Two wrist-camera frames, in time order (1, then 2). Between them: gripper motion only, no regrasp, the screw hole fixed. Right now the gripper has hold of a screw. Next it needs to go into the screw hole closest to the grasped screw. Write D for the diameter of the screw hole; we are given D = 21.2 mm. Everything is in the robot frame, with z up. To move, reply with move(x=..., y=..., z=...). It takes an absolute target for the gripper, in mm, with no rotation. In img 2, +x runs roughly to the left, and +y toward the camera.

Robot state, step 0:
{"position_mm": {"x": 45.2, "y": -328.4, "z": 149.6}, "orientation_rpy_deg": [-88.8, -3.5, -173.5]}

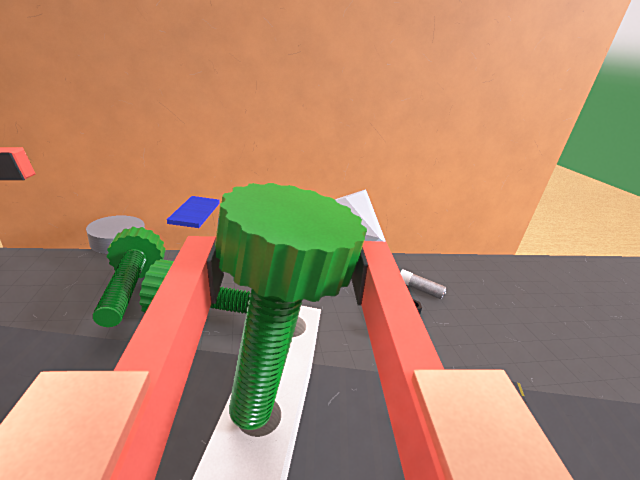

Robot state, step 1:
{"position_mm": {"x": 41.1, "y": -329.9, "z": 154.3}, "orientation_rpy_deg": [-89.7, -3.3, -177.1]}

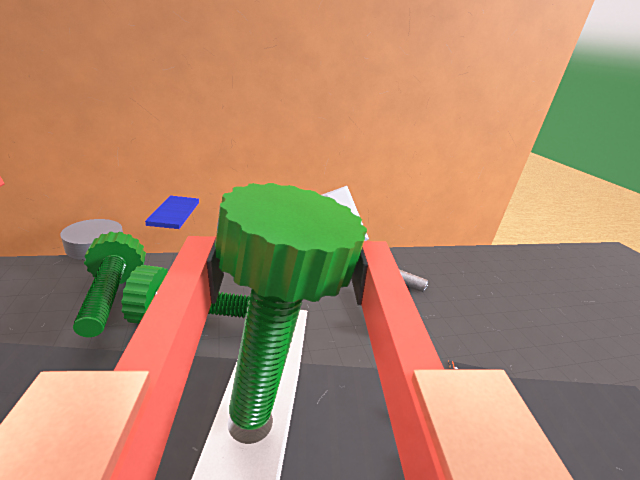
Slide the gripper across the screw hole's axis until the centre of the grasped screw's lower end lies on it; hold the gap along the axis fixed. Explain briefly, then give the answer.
Now at {"x": 41.1, "y": -329.9, "z": 154.3}
Move by {"x": -0.3, "y": -0.9, "z": 0.0}
x: 41.1 - 0.3 = 40.8
y: -329.9 - 0.9 = -330.8
z: 154.3 + 0.0 = 154.3
Answer: move(x=40.8, y=-330.8, z=154.3)
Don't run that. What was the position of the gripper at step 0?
{"x": 45.2, "y": -328.4, "z": 149.6}
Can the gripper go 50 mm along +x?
move(x=91.1, y=-329.9, z=154.3)
